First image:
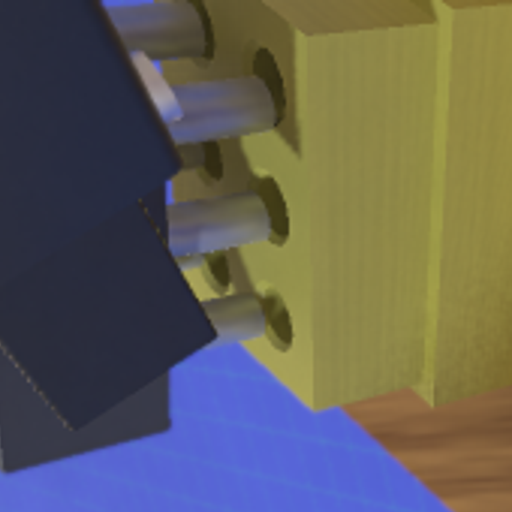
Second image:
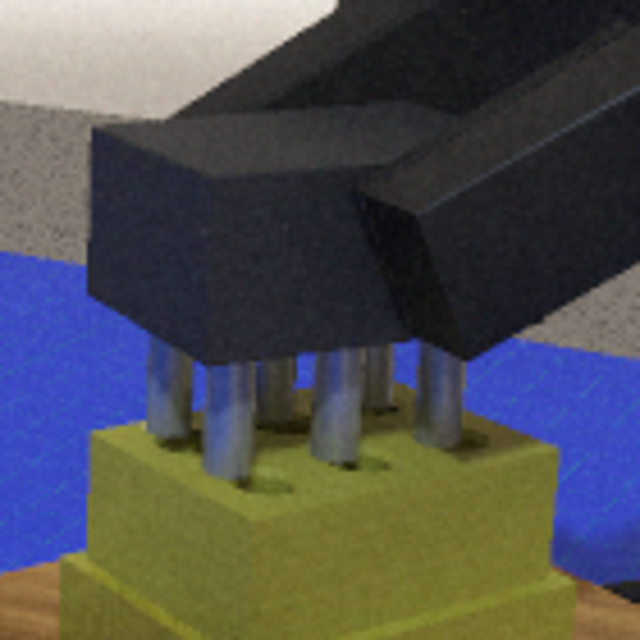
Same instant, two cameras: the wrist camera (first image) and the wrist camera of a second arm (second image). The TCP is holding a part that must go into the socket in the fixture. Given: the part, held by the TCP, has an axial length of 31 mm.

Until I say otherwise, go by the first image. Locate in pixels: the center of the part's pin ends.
(224, 179)
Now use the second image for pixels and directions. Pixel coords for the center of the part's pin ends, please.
(301, 434)
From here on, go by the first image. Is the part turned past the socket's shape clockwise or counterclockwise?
clockwise
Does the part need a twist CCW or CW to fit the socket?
It needs an 8° twist CCW.
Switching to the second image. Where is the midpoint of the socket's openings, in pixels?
(321, 439)
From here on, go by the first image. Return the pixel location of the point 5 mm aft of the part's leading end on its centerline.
(178, 186)
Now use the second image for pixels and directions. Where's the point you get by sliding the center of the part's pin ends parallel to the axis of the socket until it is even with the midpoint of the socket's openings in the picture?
(301, 435)
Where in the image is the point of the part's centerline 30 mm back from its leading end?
(317, 146)
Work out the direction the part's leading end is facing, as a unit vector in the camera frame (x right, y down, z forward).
[0.01, 0.96, 0.27]
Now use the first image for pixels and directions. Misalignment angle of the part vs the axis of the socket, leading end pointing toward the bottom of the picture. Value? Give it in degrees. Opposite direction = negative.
0
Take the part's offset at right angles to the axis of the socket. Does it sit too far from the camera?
Yes.
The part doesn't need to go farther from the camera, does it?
No, it doesn't.
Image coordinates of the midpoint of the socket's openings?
(235, 178)
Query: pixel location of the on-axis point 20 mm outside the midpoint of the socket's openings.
(40, 209)
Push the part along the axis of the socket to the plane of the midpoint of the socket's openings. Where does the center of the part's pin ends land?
(225, 179)
